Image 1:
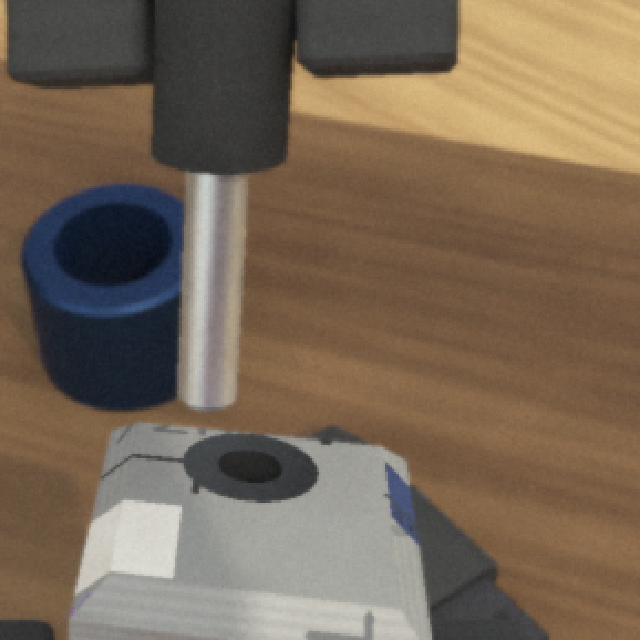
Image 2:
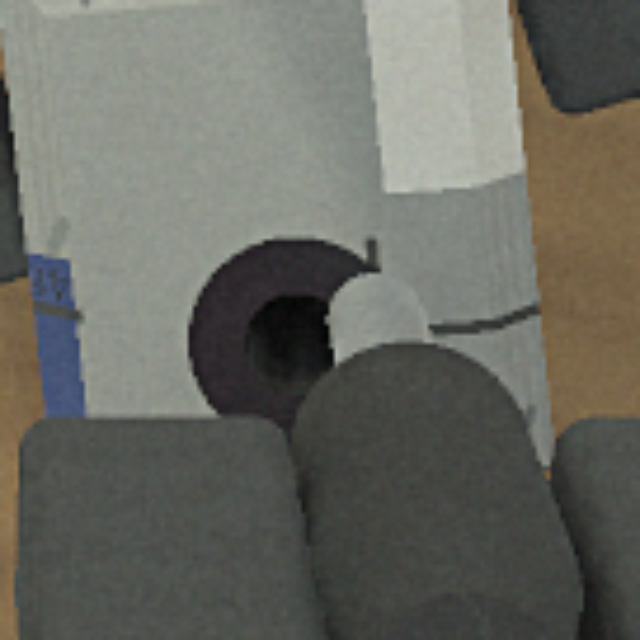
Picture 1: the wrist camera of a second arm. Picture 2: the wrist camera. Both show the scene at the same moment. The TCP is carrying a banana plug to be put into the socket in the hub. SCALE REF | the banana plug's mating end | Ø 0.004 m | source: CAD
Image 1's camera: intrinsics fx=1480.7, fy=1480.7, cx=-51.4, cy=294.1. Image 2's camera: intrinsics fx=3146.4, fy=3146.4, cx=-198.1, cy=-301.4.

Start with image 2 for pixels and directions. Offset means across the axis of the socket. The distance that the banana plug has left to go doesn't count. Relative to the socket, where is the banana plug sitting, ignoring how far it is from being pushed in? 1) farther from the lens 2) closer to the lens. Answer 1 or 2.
2
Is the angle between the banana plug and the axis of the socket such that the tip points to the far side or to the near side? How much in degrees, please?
Near side, 1 degree
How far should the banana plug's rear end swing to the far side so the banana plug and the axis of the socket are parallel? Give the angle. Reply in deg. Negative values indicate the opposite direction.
-1
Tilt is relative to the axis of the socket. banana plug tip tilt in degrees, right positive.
-2
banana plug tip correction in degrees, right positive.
2
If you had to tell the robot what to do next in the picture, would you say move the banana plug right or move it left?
I'd say move it left.
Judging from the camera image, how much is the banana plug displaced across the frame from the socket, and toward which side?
3 mm toward the right
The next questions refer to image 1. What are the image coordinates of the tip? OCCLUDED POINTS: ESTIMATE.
(206, 402)
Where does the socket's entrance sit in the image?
(250, 466)
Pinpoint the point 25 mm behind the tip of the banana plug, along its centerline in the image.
(223, 47)
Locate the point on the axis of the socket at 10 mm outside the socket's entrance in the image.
(262, 342)
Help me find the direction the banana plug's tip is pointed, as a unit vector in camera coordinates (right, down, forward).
[0.02, 0.92, 0.39]
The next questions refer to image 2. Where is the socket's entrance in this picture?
(297, 344)
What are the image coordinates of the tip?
(375, 315)
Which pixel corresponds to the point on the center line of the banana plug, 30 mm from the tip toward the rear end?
(440, 580)
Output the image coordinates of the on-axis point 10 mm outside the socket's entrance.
(301, 412)
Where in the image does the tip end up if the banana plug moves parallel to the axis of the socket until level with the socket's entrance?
(369, 276)
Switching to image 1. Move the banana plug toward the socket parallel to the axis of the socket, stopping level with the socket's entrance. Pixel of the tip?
(200, 481)
